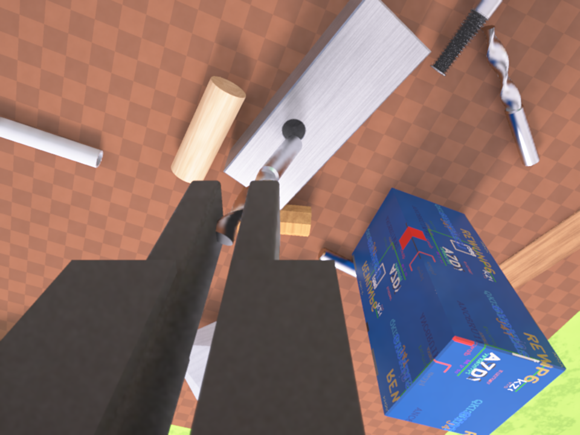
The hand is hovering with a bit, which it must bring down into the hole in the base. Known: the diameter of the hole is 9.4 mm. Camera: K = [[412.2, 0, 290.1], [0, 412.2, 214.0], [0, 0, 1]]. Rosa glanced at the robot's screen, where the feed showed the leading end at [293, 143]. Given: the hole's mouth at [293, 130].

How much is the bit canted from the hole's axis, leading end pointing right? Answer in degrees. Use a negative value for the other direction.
17.3
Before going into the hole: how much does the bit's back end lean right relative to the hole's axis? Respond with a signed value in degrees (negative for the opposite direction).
-17.3
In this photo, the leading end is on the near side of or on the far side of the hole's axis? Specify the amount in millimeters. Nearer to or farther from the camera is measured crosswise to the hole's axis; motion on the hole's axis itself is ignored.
far side, 4.4 mm
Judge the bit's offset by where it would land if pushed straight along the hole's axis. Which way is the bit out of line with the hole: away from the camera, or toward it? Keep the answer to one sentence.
It is out of line away from the camera.
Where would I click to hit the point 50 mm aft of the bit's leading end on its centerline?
[245, 206]
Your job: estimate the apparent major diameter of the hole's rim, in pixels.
24 px
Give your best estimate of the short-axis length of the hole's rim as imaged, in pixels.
22 px
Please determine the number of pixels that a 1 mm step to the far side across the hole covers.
2.4
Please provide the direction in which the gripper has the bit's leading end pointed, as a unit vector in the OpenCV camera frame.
[0.30, -0.51, 0.80]
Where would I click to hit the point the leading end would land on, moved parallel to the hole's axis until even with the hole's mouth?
[293, 141]
